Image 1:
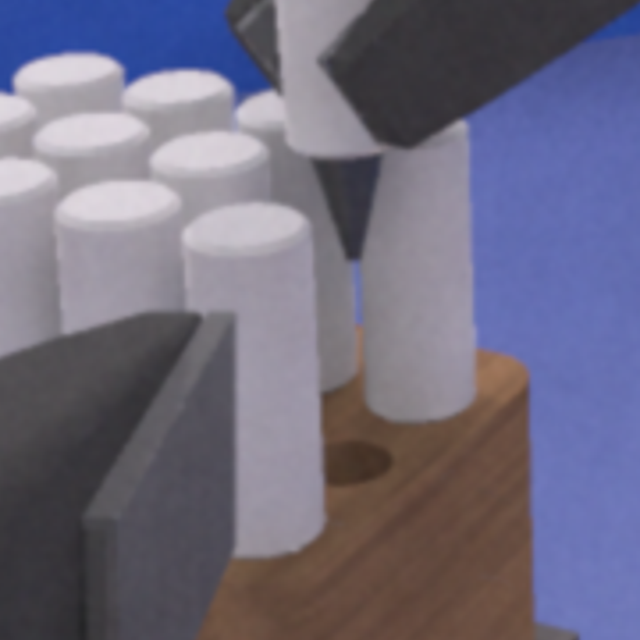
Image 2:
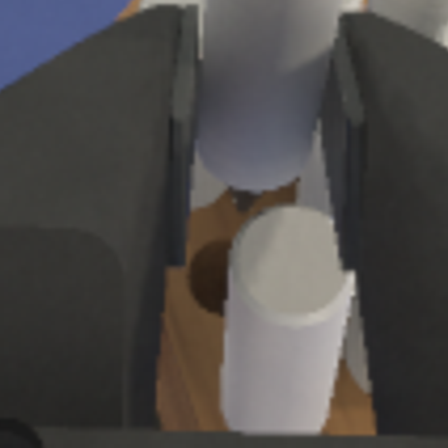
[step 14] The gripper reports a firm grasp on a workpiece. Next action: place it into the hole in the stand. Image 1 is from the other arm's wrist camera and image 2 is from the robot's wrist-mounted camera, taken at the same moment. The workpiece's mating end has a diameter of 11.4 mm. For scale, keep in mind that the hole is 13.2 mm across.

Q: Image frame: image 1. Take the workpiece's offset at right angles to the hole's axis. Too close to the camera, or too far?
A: Too far.
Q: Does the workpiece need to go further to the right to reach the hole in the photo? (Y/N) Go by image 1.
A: N
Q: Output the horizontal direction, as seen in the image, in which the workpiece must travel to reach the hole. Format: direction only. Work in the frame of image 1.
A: left
